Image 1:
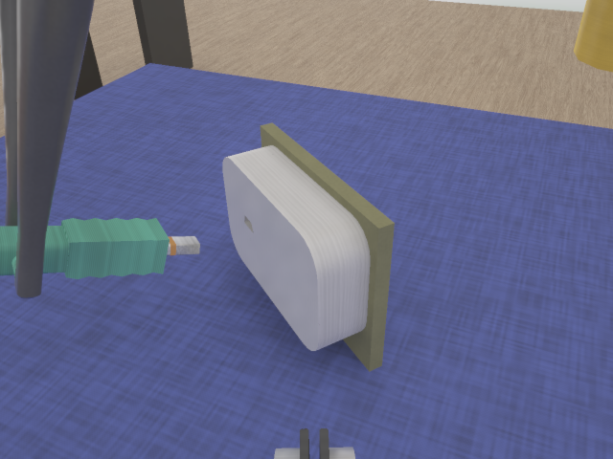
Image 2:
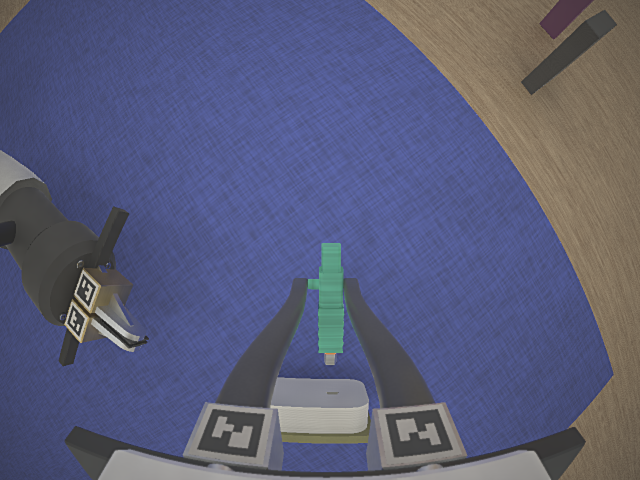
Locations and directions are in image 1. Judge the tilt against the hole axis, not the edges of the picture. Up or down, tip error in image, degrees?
Down 15.0°
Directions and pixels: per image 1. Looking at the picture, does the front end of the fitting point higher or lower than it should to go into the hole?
lower
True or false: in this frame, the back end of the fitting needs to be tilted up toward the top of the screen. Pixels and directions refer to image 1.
False
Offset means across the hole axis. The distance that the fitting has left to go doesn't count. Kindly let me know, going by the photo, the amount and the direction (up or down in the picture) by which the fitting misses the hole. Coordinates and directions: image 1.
Down, 1 mm
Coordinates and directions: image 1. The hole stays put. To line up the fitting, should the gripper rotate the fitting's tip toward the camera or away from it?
Rotate the tip 12.6° toward the camera.
